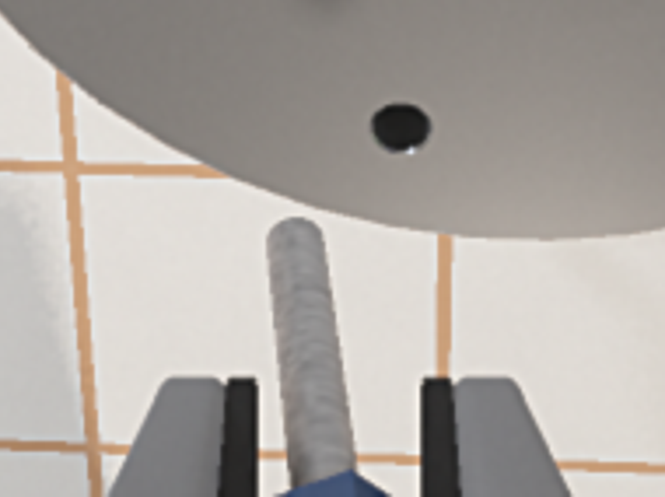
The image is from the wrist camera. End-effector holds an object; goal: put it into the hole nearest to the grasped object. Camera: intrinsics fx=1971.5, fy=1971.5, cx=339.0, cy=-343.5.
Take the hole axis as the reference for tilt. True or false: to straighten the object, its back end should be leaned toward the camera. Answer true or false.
false
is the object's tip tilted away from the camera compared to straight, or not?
yes
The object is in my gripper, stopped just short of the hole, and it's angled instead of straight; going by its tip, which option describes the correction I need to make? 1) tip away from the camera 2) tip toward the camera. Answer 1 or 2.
2
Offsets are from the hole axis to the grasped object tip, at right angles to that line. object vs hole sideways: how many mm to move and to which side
8 mm, right
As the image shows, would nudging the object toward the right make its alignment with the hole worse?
No
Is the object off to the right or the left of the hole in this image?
The left
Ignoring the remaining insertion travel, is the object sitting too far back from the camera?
No.
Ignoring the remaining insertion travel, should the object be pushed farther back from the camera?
Yes.
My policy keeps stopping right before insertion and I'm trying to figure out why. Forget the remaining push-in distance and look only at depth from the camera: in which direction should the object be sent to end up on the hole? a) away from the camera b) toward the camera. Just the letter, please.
a
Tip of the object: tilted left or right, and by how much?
Left by 8°
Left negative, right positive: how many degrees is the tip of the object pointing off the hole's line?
-8°
